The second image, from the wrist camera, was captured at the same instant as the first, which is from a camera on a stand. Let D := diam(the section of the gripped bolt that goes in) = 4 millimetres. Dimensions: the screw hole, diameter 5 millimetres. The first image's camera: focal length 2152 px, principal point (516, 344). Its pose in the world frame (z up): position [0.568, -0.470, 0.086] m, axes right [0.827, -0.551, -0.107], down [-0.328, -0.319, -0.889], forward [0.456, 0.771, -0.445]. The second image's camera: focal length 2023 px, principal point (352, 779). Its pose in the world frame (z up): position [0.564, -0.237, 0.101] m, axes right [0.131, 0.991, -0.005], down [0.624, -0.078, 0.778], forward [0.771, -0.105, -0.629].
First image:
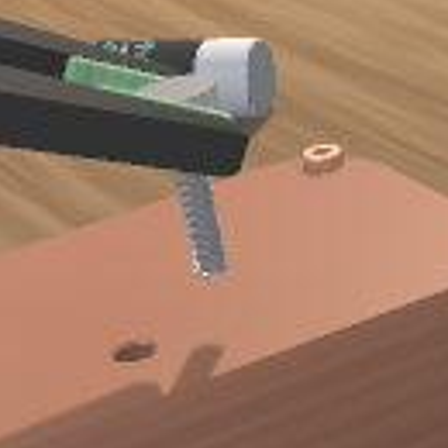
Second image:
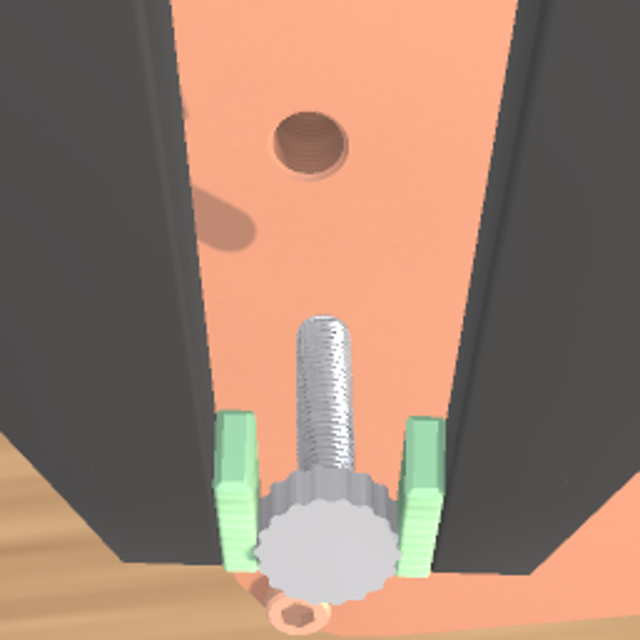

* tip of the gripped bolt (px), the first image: (212, 270)
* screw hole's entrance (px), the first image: (134, 350)
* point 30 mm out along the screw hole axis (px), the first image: (83, 110)
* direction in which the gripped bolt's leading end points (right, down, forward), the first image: [0.13, 0.89, 0.43]
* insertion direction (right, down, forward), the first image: [0.11, 0.89, 0.44]
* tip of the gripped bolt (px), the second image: (323, 335)
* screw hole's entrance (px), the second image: (308, 146)
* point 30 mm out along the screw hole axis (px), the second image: (298, 433)
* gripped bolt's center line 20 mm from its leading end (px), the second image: (327, 526)
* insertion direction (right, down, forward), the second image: [0.01, -0.78, 0.63]
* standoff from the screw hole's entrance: 6.6 mm
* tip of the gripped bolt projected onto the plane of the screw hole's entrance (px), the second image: (324, 278)
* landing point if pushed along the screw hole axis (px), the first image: (221, 320)
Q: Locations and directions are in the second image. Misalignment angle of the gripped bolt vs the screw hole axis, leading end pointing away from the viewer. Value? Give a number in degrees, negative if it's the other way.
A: +1
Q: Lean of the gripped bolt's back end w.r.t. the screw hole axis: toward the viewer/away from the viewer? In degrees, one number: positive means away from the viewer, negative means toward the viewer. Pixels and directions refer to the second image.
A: -1
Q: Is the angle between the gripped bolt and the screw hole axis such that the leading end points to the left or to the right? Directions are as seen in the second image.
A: left
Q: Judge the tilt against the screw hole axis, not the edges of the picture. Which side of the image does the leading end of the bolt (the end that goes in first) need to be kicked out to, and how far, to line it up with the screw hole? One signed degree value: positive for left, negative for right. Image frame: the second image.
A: -2°
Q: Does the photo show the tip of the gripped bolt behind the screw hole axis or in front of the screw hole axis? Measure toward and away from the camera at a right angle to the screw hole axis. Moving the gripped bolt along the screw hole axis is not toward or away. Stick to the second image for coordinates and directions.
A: behind
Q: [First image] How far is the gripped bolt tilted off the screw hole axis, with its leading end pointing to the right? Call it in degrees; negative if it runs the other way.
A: +1
